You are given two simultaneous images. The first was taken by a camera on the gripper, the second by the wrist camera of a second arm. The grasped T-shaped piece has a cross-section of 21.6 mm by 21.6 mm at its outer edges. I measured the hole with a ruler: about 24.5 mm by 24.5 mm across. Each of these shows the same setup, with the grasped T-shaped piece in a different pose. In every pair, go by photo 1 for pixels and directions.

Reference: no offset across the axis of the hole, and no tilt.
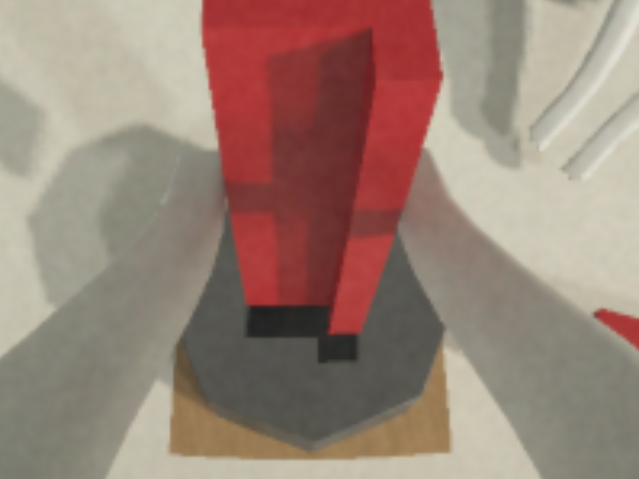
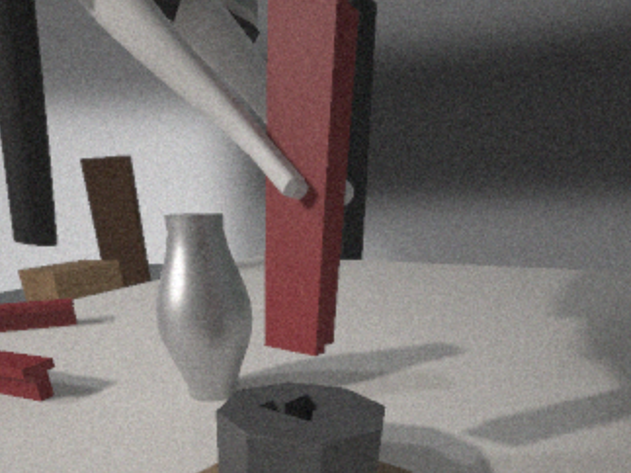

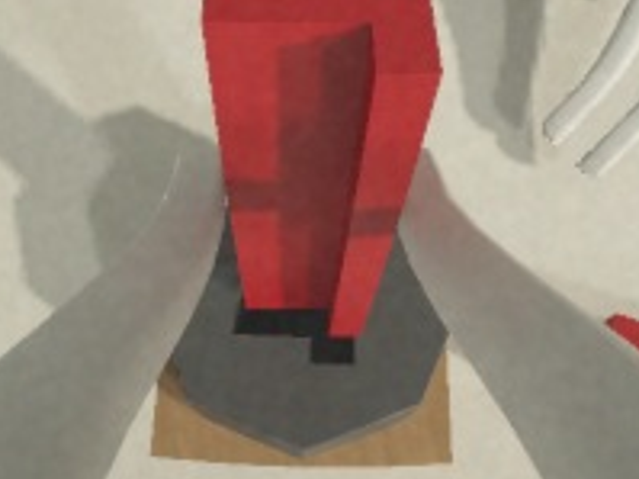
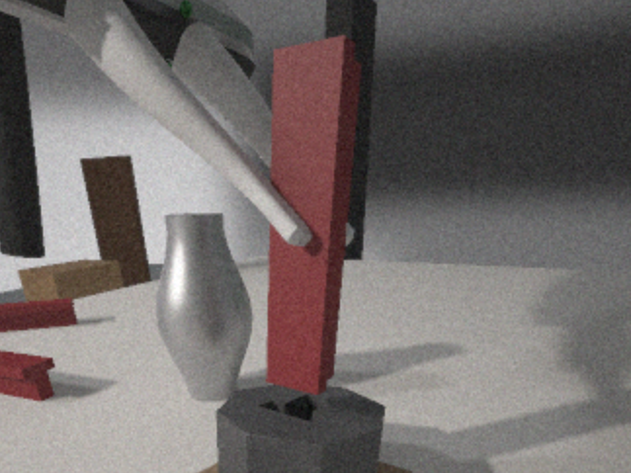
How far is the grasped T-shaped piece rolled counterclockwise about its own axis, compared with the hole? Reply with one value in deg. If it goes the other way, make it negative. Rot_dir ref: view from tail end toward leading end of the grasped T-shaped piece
2
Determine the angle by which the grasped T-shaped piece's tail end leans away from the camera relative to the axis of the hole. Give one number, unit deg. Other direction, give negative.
1
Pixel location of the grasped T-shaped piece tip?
(302, 285)
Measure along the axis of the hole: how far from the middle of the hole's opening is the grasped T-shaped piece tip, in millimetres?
10.2 mm

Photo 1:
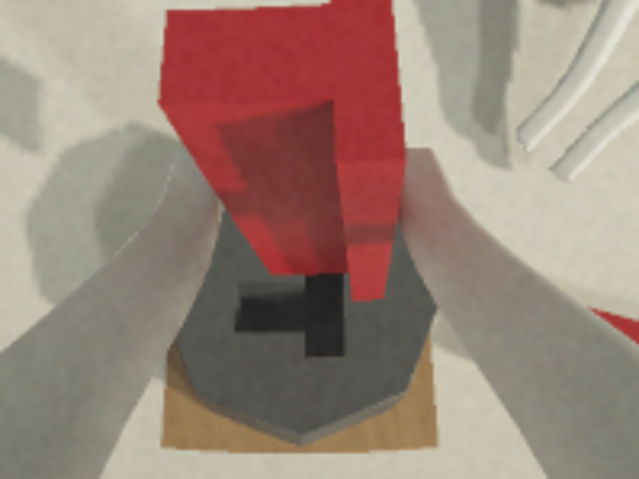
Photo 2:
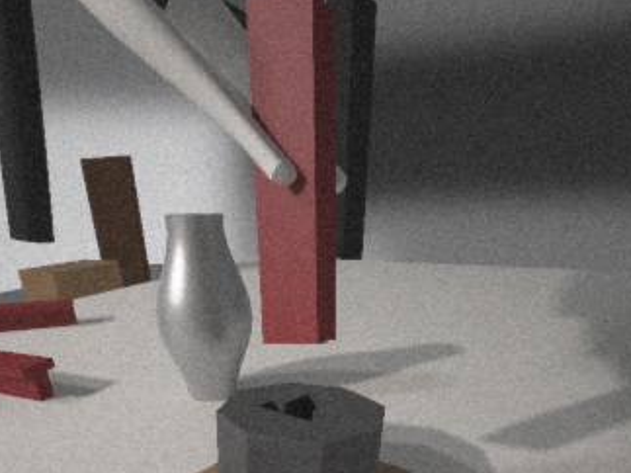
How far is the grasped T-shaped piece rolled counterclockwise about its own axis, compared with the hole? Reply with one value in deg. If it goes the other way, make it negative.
0
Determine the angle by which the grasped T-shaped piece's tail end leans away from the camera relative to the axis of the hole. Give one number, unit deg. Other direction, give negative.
-9
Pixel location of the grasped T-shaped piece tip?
(326, 250)
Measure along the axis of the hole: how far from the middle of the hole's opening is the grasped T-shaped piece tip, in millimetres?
26.0 mm

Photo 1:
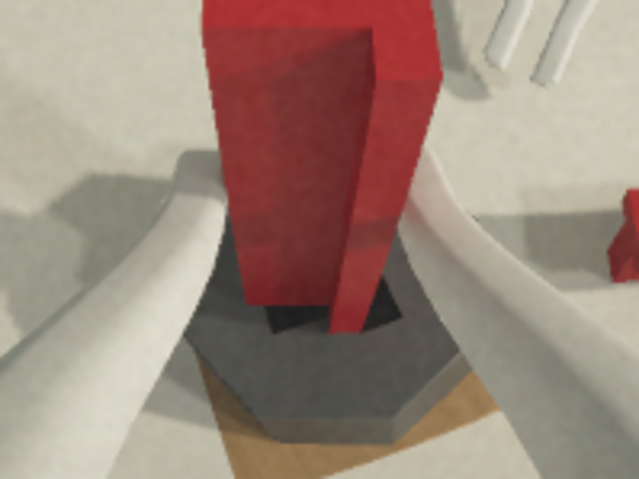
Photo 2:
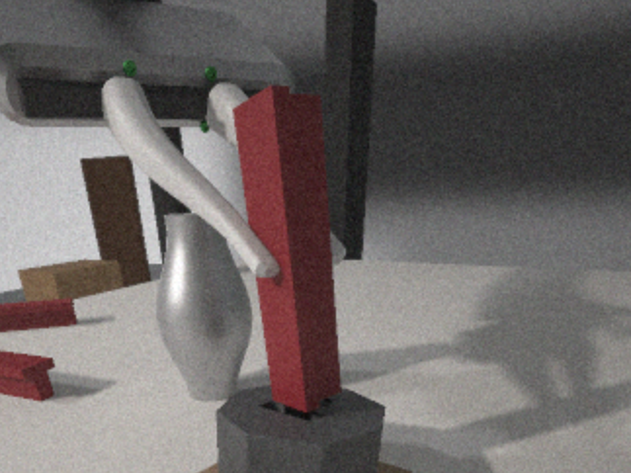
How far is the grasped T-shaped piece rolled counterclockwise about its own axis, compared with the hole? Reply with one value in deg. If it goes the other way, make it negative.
-19
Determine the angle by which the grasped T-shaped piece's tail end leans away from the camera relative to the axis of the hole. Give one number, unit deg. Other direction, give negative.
-7
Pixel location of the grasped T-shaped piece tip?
(302, 282)
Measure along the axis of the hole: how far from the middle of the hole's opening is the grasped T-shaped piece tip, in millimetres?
2.4 mm

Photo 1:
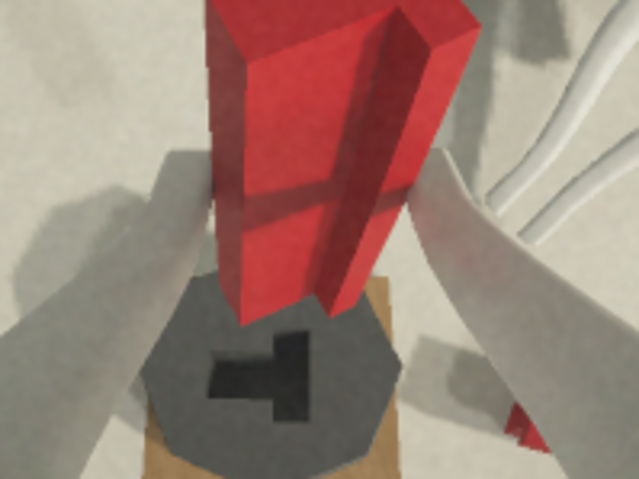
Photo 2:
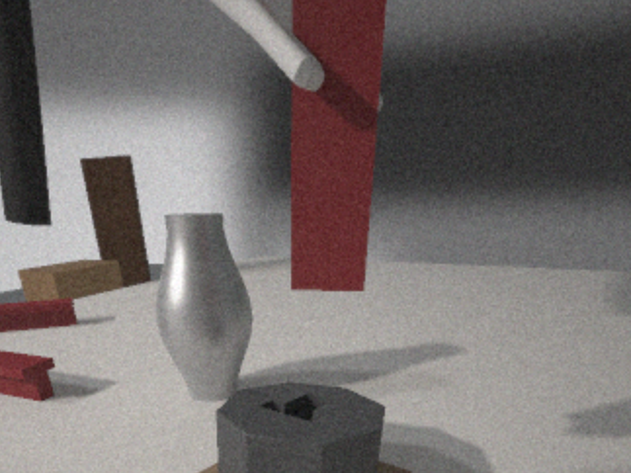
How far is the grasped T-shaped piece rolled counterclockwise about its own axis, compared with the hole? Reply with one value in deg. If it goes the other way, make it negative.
27
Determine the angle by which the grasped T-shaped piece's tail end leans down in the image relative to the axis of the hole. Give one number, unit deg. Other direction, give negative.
0
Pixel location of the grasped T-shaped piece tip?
(279, 283)
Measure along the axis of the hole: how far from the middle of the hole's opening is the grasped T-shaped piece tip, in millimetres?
44.5 mm

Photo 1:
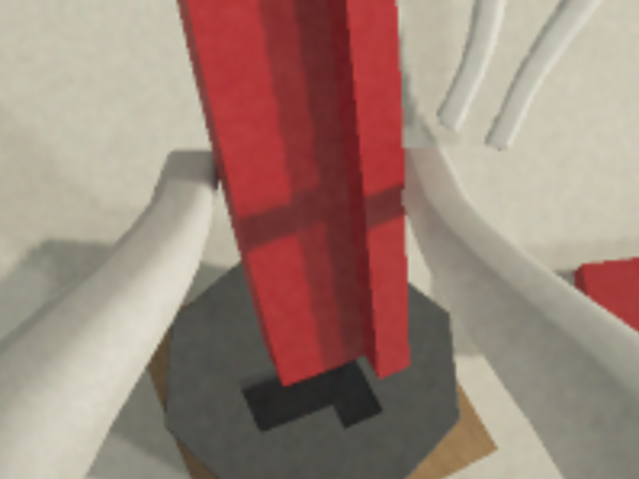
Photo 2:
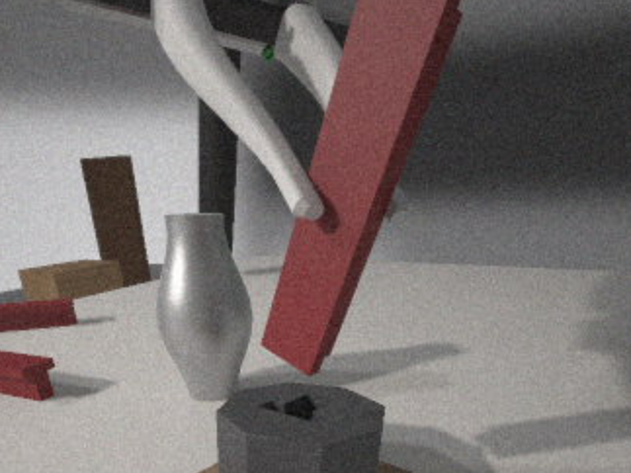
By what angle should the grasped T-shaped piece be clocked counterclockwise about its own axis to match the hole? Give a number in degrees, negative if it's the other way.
1
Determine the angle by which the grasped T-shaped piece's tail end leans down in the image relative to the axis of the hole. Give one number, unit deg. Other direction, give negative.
-18
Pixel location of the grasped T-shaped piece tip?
(329, 345)
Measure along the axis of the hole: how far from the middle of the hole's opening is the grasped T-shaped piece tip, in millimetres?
20.9 mm
